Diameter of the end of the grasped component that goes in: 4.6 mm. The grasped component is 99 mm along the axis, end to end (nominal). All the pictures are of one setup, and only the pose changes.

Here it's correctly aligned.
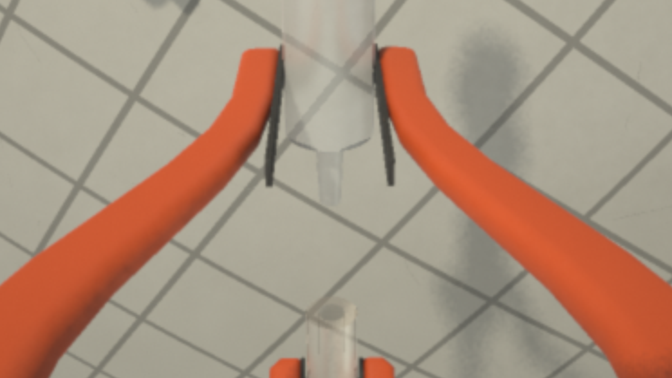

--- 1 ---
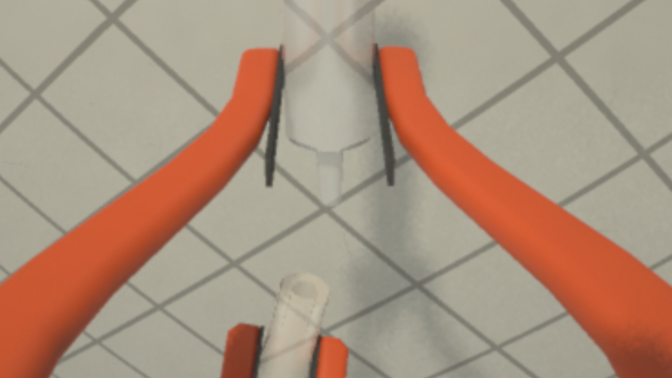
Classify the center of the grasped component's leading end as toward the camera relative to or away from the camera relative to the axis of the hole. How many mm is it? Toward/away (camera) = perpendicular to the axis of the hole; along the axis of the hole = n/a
Toward, 1.9 mm
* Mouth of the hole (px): x=305, y=289
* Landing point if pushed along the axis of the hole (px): x=303, y=296

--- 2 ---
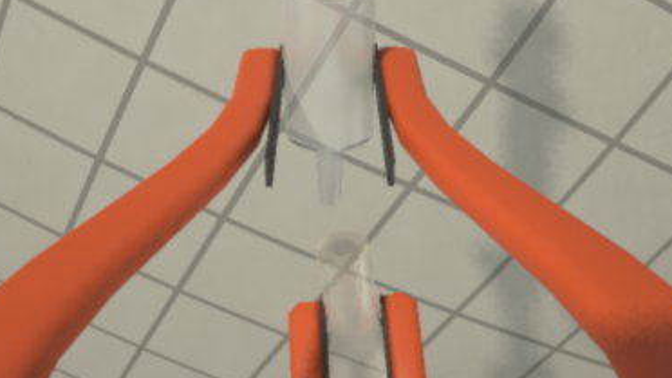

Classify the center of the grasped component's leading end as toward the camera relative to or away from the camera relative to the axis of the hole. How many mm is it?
Toward, 0.4 mm

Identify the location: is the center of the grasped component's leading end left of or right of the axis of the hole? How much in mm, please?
Left, 1.0 mm
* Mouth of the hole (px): x=342, y=247
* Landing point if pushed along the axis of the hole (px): x=337, y=249

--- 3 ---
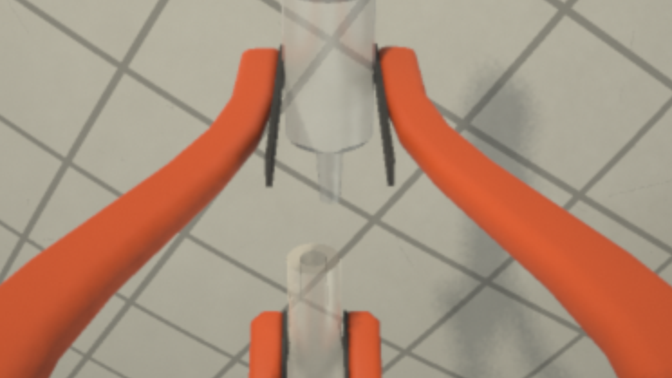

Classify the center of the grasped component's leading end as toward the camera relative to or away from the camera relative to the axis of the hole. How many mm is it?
Toward, 0.1 mm

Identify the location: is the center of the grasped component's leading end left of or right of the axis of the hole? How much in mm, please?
Right, 3.1 mm
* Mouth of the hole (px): x=313, y=258
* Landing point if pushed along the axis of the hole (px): x=330, y=258

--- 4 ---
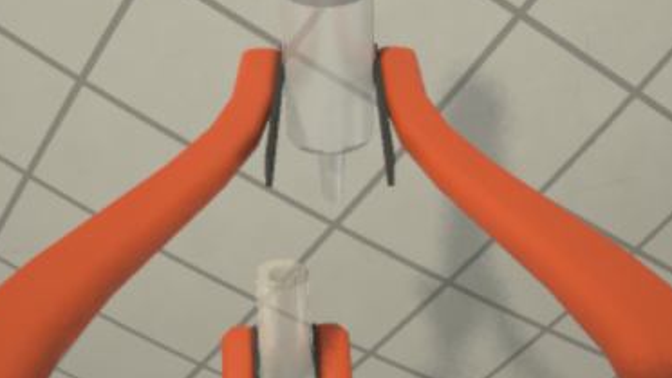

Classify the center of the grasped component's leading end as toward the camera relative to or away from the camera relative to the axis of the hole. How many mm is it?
Away, 0.4 mm

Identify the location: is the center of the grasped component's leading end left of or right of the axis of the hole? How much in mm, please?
Right, 9.5 mm
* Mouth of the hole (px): x=281, y=274
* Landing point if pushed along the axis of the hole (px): x=333, y=271

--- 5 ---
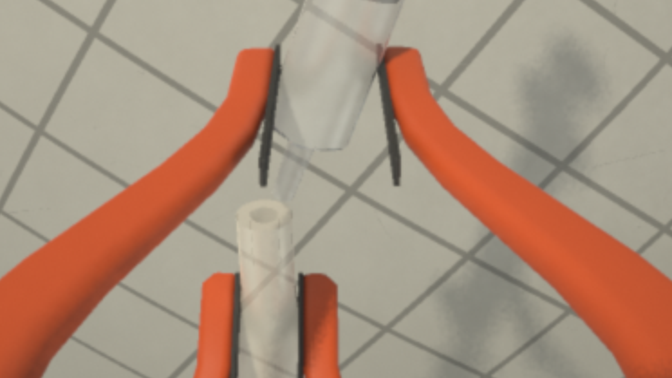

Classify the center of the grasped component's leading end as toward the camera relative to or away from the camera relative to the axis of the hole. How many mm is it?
Away, 0.5 mm

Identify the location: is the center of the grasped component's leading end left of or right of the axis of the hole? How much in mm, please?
Right, 3.3 mm
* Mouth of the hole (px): x=264, y=215
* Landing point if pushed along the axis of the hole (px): x=283, y=212

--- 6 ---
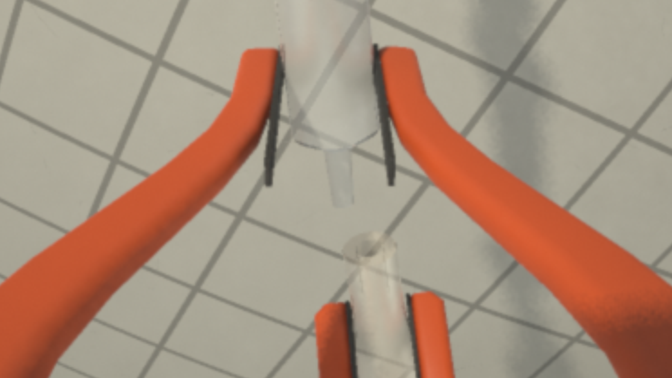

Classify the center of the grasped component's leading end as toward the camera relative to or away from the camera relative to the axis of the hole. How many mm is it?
Toward, 0.9 mm

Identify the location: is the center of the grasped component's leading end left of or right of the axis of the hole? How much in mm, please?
Left, 3.3 mm
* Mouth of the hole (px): x=369, y=248
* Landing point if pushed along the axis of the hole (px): x=351, y=254
